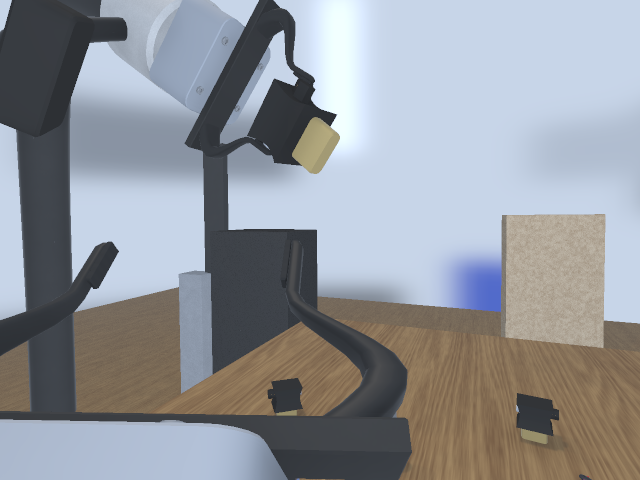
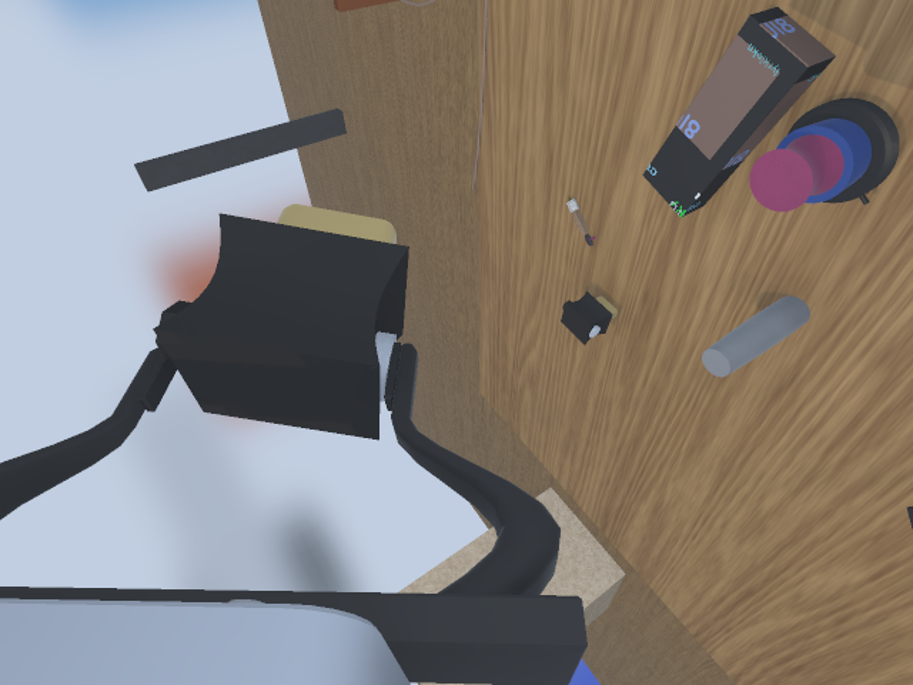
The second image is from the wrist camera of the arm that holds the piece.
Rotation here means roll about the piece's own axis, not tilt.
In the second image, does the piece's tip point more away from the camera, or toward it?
away
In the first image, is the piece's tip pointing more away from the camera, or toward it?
toward
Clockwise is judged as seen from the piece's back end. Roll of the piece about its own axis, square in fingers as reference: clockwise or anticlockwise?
clockwise
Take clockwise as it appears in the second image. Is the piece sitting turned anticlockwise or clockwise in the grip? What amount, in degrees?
11° clockwise
